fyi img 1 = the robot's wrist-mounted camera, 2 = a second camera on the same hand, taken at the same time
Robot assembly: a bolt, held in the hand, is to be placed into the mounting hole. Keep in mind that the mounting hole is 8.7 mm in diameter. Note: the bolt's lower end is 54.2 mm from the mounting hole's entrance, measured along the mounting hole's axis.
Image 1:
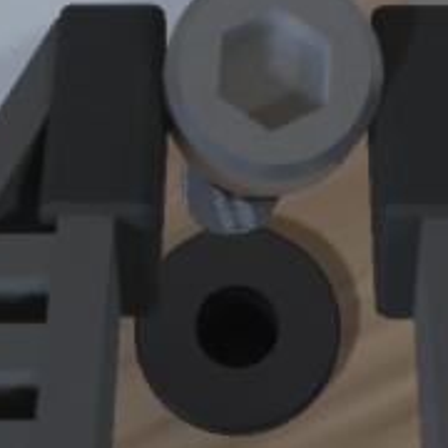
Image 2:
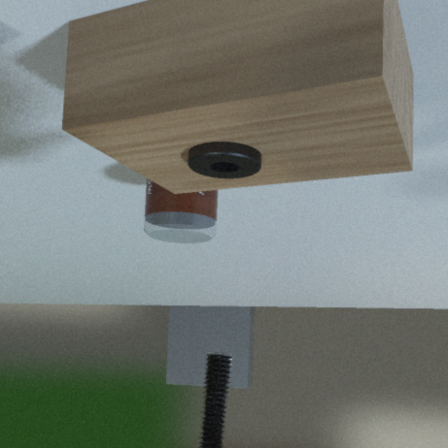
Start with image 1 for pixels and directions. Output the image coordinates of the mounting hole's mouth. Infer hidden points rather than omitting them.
(237, 326)
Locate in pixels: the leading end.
(228, 186)
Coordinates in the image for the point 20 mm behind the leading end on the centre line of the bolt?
(244, 147)
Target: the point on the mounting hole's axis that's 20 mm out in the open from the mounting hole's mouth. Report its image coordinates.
(238, 285)
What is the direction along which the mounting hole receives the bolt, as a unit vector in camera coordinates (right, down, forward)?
[-0.01, 0.34, 0.94]
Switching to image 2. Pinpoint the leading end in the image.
(219, 353)
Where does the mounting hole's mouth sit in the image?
(224, 167)
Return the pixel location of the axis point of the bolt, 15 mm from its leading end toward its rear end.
(214, 407)
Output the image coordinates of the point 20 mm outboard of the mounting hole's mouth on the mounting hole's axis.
(221, 234)
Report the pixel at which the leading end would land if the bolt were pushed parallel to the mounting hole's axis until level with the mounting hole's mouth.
(227, 168)
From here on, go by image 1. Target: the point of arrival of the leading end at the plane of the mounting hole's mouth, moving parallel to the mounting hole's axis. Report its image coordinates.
(228, 320)
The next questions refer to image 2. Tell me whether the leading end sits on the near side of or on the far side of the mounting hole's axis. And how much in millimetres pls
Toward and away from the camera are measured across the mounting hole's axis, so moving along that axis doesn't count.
0.7 mm to the far side
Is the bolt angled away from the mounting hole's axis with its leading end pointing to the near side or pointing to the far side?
Far side
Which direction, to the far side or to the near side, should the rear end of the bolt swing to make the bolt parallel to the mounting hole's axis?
Far side
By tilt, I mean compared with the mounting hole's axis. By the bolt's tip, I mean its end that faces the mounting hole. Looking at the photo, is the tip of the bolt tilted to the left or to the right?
To the right.
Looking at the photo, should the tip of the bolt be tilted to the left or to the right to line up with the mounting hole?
To the left.
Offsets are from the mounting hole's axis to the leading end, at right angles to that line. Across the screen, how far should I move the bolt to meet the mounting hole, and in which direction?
0.9 mm to the left
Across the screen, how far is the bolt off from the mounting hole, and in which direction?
0.9 mm to the right
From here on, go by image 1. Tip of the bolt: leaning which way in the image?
Left
